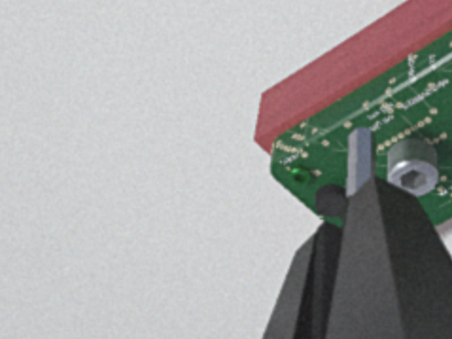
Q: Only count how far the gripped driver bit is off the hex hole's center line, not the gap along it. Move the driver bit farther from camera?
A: Yes

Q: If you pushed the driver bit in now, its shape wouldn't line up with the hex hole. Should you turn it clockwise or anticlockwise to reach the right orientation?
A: Turn it clockwise.

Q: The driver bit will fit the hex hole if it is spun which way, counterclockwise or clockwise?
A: clockwise

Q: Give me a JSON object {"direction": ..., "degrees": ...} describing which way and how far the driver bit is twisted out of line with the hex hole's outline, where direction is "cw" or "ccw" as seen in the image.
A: {"direction": "ccw", "degrees": 17}

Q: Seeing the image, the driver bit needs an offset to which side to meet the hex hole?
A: The right
